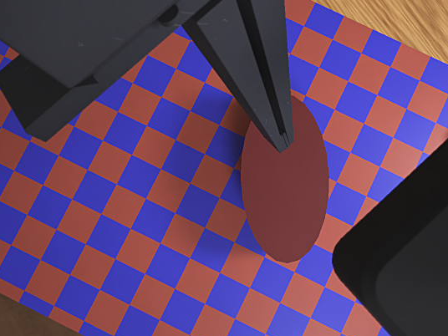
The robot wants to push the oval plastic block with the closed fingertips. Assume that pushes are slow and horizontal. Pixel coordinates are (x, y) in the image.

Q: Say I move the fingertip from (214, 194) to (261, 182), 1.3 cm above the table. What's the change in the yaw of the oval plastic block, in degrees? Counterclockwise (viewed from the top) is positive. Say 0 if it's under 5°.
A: 0
